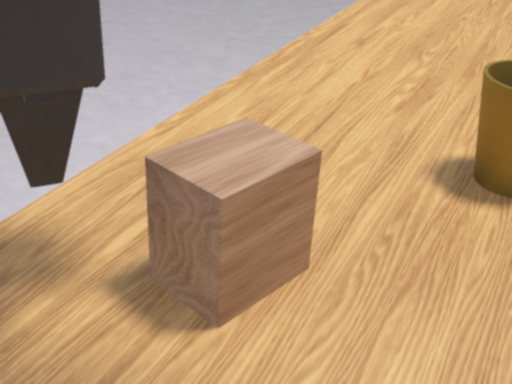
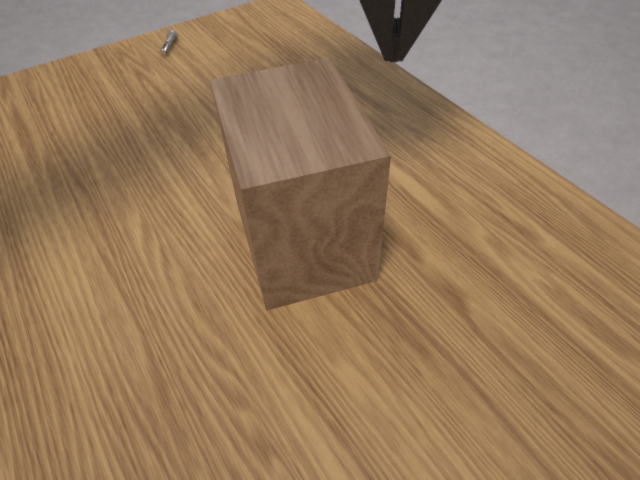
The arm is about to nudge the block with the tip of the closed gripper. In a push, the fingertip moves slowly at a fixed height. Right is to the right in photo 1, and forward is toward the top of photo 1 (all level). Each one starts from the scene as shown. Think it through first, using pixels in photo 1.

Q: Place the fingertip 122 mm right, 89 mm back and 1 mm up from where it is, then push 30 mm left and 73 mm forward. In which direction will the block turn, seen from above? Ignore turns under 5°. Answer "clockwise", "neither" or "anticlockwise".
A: Center of mass: (233, 216)
Path: (270, 295) to (210, 203)
Looking along the push, its line passes 17 mm left of the center of mass.
Pushing on the left turns it clockwise.
Answer: clockwise

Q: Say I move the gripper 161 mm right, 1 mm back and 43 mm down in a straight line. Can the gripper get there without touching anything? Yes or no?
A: Path of the gripper's tip: (45, 182) to (330, 258)
Height above the table: 57 mm to 14 mm
After 39 mm, a finger hits the block at (145, 156).
Answer: No

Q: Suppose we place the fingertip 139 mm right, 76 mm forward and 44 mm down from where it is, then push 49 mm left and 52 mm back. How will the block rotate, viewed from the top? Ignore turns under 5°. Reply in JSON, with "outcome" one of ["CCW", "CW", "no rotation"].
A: Center of mass: (233, 216)
Path: (287, 191) to (211, 231)
Looking along the push, its line passes 27 mm right of the center of mass.
Pushing on the right turns it counterclockwise.
Answer: {"outcome": "CCW"}

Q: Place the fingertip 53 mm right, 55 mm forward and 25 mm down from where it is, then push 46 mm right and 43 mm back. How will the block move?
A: Center of mass: (233, 216)
Path: (157, 176) to (226, 215)
Looking along the push, its line passes 7 mm left of the center of mass.
Pushing on the left turns it clockwise.
Answer: It slides, and turns clockwise by about 25° (seen from above).
